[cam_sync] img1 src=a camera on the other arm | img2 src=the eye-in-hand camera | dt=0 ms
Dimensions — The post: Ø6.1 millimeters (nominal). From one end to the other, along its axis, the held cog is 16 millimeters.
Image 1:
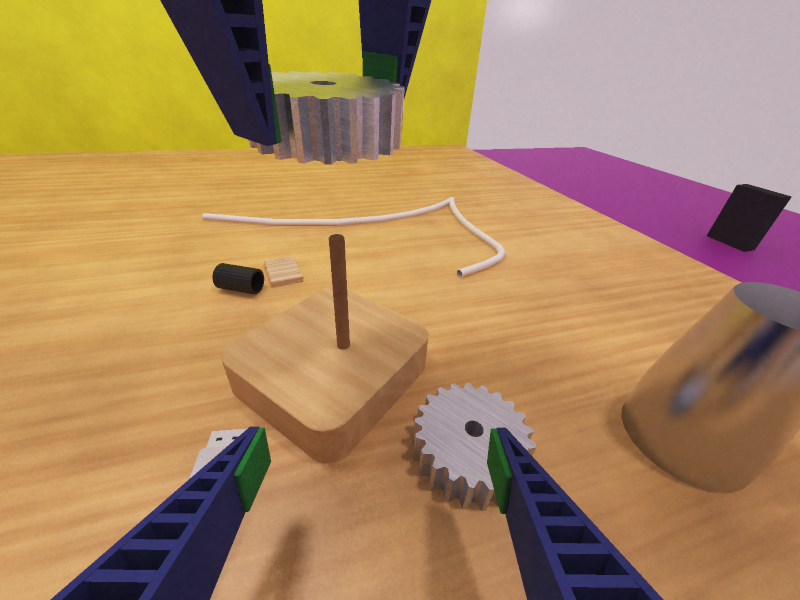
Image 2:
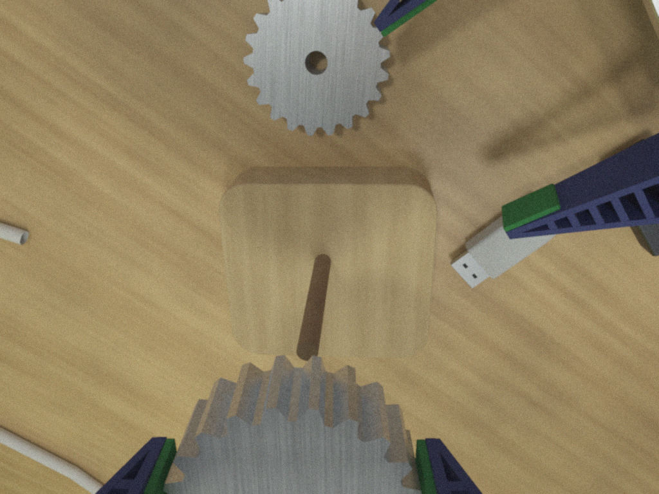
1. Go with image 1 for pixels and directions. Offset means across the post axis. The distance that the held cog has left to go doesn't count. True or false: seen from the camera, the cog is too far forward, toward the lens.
True
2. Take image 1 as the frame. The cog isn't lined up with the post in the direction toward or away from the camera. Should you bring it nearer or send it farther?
Farther
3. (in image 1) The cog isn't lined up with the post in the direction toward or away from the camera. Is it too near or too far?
Too near
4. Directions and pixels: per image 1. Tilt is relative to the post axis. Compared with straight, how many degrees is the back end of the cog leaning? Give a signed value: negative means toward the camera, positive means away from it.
-4.3°
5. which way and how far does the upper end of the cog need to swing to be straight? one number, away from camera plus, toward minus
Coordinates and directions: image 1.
+4.3°
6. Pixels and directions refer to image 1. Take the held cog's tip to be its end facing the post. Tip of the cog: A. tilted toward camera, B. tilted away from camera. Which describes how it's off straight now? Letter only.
B
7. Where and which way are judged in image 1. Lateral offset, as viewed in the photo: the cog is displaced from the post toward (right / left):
Left
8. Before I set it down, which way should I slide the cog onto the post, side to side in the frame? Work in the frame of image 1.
Right
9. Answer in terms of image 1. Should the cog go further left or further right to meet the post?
right
